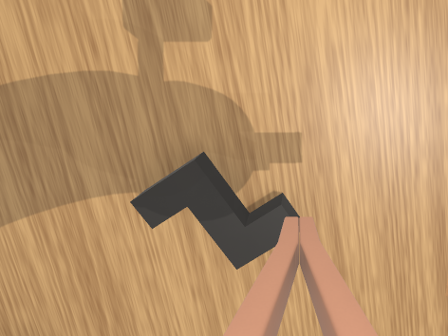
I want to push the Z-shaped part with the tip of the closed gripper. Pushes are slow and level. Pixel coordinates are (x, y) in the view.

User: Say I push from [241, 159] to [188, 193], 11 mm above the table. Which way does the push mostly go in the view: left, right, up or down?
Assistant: left

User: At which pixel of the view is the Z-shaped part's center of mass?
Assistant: [220, 210]

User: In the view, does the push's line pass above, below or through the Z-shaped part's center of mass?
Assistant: Above it

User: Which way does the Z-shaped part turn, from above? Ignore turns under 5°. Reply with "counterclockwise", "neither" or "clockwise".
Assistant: counterclockwise
